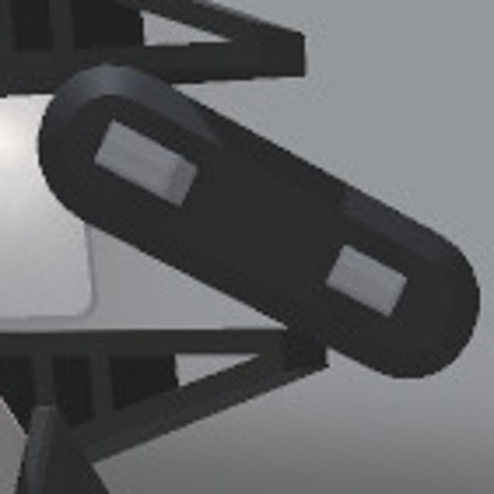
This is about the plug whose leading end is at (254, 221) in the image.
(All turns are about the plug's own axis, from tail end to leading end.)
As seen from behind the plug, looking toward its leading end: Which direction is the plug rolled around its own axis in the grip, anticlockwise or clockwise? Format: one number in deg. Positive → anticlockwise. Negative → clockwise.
29
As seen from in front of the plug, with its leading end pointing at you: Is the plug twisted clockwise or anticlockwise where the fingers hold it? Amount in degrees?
Clockwise, 29°
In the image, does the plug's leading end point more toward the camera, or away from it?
Toward
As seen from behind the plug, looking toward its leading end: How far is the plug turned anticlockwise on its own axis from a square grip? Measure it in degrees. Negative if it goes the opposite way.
29
